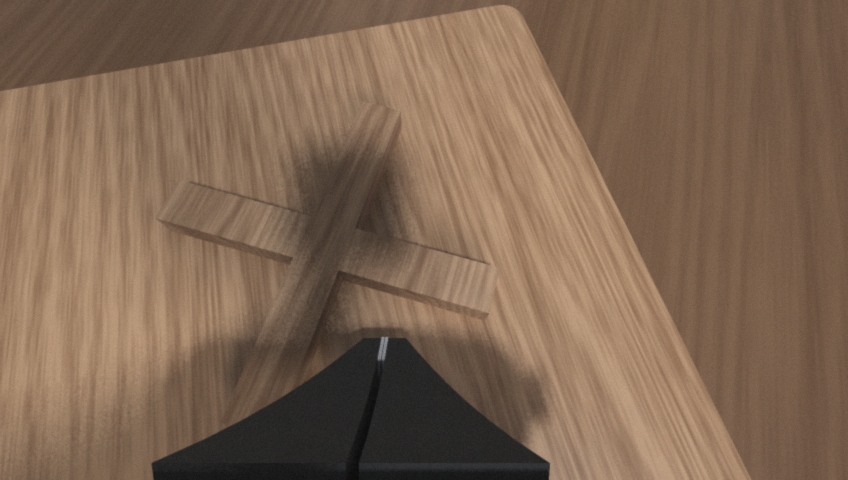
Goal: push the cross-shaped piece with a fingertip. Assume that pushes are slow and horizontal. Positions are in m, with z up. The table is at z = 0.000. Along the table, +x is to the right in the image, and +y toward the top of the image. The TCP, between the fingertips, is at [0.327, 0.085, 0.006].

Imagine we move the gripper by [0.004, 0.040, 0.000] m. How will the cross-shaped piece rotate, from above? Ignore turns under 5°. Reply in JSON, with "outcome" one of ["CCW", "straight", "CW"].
{"outcome": "CCW"}
